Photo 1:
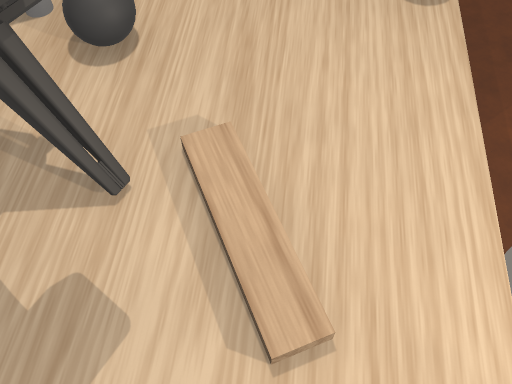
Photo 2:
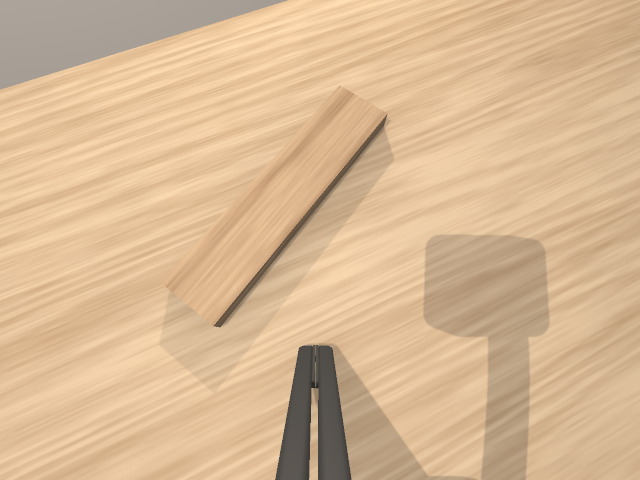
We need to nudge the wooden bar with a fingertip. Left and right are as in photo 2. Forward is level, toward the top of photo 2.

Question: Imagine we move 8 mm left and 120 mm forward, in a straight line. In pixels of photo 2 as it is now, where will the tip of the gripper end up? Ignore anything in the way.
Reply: (304, 149)

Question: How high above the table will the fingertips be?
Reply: 5 mm

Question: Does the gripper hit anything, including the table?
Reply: Yes

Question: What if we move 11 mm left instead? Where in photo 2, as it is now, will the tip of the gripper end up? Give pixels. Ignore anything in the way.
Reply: (294, 348)

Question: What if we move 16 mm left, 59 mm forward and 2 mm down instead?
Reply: (288, 241)
